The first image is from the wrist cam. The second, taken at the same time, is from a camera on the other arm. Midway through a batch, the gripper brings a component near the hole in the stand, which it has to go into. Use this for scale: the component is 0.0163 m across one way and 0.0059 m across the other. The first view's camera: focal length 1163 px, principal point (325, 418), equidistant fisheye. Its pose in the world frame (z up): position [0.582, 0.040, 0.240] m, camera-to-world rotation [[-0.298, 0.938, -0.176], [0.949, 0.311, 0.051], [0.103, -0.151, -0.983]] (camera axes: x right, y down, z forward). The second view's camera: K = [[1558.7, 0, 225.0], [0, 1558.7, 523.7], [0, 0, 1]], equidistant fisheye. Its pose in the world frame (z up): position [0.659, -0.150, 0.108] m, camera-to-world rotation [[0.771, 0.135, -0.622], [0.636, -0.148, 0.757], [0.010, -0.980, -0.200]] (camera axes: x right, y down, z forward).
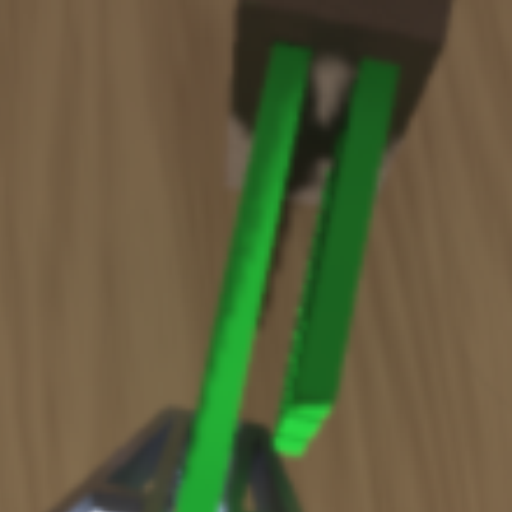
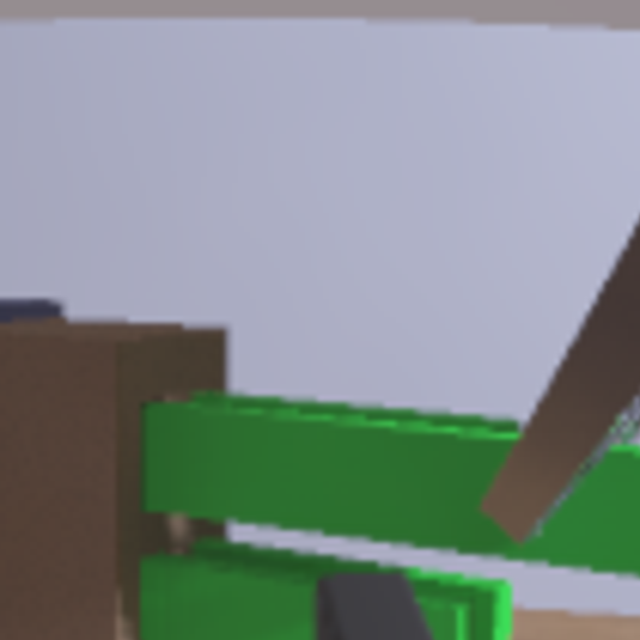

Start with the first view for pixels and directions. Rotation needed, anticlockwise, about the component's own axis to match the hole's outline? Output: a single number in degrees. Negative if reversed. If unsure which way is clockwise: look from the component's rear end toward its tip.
0.0
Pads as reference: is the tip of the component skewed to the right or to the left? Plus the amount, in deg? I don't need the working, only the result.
left, 0.4°
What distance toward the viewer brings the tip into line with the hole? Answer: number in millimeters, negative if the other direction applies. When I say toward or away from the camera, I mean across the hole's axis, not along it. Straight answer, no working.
+0.1
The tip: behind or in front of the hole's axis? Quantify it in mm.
behind, 0.1 mm
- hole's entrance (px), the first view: (289, 66)
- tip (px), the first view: (289, 67)
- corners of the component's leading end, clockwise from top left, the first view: (274, 41), (312, 48), (303, 92), (268, 85)
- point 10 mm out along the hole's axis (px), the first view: (277, 121)
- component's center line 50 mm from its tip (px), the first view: (227, 366)
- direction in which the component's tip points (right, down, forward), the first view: [0.18, -0.97, 0.17]
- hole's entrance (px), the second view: (153, 454)
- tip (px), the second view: (154, 455)
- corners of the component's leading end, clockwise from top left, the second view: (143, 404), (165, 400), (164, 504), (143, 510)
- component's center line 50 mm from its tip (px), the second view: (451, 489)
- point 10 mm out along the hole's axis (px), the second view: (207, 460)
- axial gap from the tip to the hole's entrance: 0.2 mm
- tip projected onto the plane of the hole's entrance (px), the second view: (153, 455)
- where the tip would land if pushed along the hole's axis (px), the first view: (289, 67)
